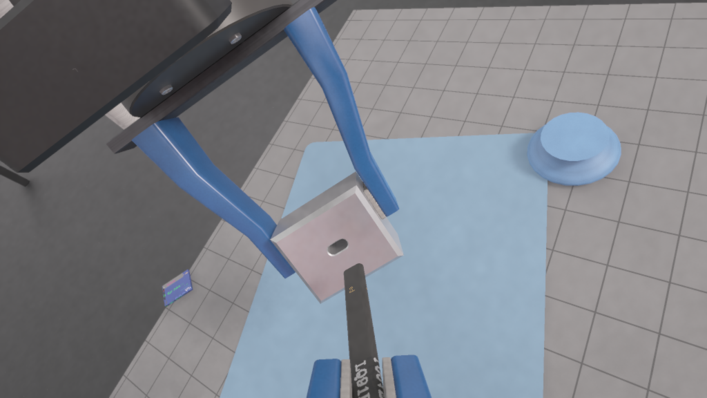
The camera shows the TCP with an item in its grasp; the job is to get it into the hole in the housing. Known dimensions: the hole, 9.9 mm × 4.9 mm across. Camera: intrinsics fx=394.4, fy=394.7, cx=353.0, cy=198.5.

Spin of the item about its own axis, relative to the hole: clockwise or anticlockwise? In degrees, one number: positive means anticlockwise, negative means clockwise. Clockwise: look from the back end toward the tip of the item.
-2
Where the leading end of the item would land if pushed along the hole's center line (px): [353, 246]
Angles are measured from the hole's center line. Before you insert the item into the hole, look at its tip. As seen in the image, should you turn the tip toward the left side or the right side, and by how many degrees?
The right side, 3 degrees
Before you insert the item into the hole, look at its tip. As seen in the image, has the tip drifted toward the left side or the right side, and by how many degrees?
The left side, 3 degrees
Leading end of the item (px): [353, 269]
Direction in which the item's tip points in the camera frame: [-0.06, -0.37, 0.93]
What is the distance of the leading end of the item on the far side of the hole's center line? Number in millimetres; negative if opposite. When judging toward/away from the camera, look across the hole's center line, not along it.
-0.4
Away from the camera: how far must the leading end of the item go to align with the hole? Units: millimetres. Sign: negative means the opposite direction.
0.4
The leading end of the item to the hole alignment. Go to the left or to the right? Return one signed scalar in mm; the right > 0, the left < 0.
-6.9
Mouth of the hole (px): [337, 247]
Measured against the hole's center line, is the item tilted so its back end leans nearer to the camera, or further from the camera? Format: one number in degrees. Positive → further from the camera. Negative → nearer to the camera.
4
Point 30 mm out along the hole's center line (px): [335, 280]
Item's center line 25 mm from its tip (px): [358, 309]
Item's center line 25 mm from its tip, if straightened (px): [354, 305]
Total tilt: 5 deg
